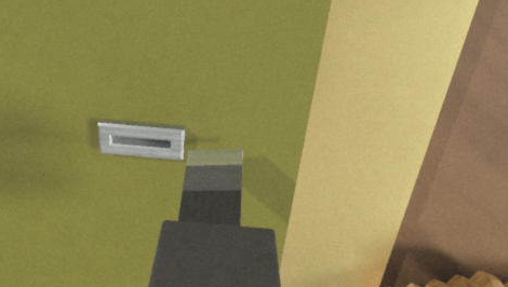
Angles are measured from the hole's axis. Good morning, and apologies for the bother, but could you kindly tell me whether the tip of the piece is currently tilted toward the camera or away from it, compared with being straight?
Toward
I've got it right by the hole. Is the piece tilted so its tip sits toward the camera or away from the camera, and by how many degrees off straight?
Tip toward the camera, 10°
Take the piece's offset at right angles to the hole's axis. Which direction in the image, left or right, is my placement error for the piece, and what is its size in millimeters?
Right, 12.9 mm
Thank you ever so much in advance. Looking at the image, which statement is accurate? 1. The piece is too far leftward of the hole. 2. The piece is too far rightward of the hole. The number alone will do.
2
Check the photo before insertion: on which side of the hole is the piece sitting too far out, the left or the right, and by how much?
The right, 12.9 mm
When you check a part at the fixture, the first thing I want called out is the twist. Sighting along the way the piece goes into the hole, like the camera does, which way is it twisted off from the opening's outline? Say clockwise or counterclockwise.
counterclockwise
